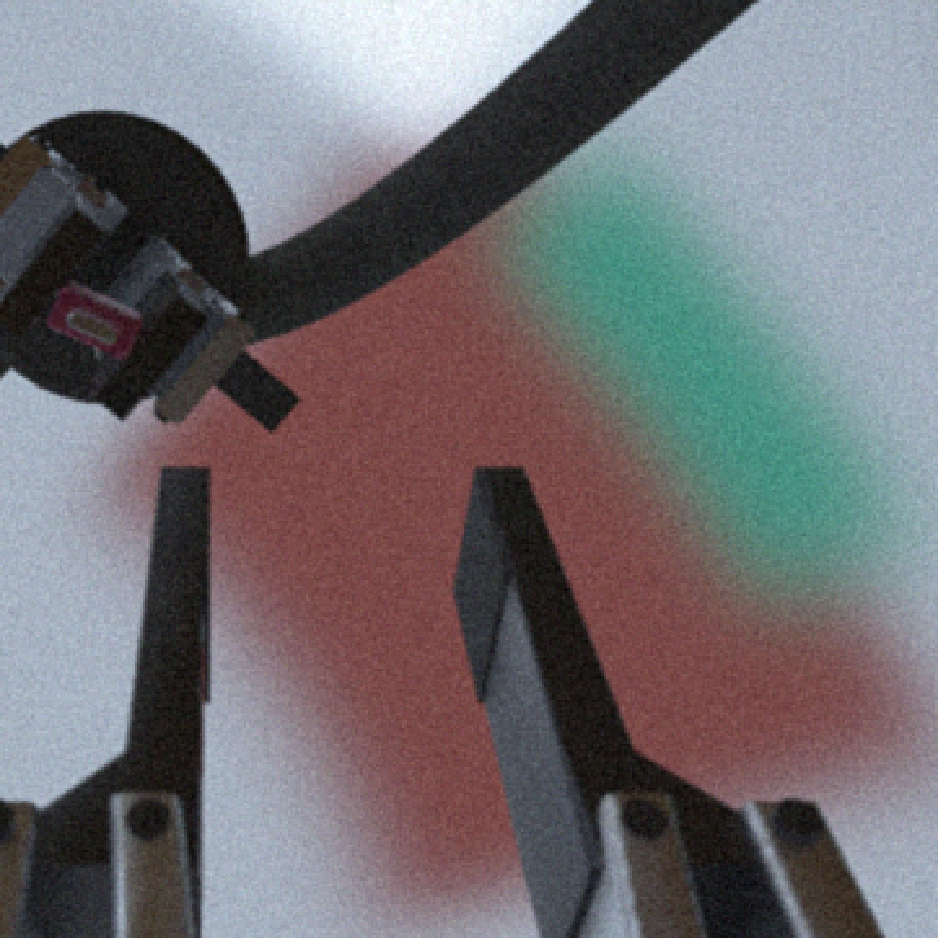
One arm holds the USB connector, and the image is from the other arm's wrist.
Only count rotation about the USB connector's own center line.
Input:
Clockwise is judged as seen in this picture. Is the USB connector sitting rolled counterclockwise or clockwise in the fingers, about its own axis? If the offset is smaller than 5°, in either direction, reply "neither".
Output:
Counterclockwise
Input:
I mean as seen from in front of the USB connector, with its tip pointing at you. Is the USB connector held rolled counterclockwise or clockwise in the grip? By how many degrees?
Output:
Counterclockwise, 15.7°
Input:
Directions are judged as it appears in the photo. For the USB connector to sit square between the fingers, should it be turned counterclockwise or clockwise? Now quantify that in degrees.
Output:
Clockwise, 15.7°
